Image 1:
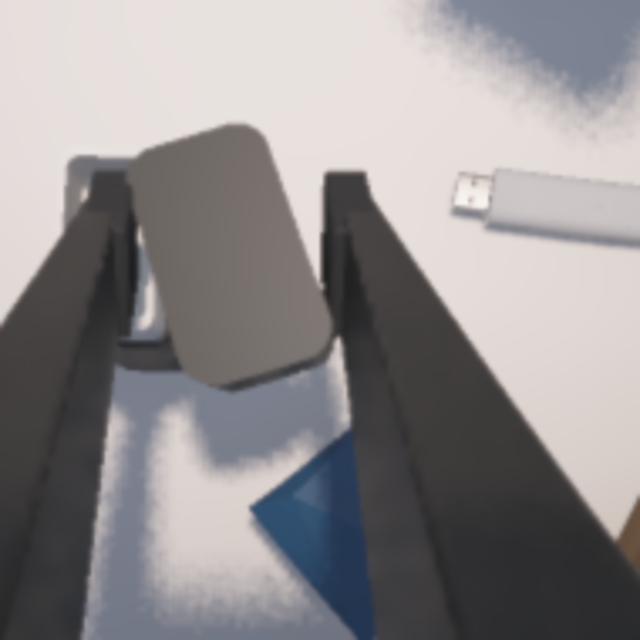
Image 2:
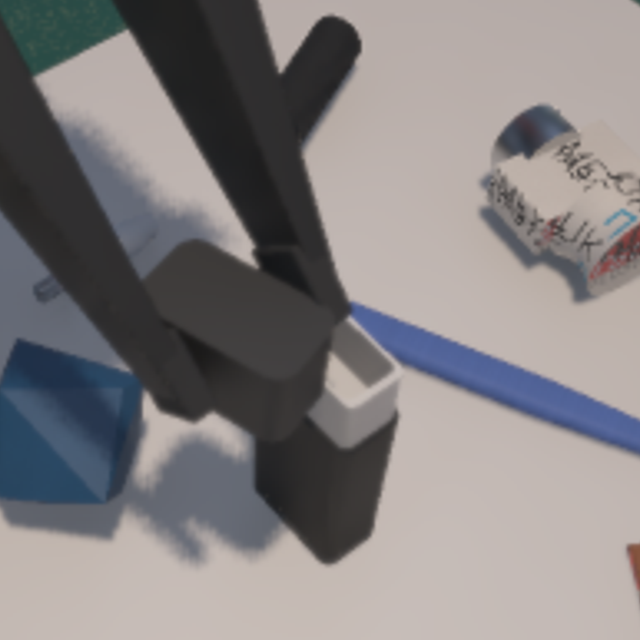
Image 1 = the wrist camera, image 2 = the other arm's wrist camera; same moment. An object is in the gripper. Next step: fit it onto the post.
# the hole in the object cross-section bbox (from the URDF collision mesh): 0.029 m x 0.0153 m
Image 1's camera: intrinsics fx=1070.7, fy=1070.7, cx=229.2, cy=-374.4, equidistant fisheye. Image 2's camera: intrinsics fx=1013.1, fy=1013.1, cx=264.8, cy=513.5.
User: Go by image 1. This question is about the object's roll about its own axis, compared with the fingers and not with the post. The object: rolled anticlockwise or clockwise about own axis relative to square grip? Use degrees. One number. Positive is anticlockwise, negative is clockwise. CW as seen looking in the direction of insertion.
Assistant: 17.0
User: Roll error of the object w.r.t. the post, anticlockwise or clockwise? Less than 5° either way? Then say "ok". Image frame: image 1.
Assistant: anticlockwise
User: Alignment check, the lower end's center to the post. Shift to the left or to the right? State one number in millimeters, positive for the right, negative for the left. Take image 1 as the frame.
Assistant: -19.1
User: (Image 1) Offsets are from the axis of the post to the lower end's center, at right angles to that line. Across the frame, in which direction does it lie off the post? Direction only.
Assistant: right
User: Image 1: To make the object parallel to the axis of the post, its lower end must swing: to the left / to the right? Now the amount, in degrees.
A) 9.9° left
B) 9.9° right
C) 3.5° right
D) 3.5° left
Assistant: D
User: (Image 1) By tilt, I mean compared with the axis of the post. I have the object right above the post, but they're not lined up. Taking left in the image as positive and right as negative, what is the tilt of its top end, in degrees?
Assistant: 3.5°
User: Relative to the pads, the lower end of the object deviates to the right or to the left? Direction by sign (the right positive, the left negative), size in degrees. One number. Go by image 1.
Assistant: 6.7
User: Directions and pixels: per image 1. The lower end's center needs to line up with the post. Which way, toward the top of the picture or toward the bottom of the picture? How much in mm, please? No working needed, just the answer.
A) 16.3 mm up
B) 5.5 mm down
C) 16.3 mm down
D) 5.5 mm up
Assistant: D
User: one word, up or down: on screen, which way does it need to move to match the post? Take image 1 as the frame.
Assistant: up
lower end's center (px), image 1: (241, 273)
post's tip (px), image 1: (104, 235)
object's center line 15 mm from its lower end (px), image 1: (228, 255)
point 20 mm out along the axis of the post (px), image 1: (79, 205)
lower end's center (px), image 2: (232, 373)
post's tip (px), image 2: (330, 343)
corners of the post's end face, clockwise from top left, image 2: (255, 315), (311, 280), (407, 371), (350, 411)
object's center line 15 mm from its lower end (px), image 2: (234, 320)
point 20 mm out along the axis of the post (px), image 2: (338, 272)
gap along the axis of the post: 0.9 mm
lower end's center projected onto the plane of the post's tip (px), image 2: (232, 376)
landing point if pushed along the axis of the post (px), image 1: (241, 274)
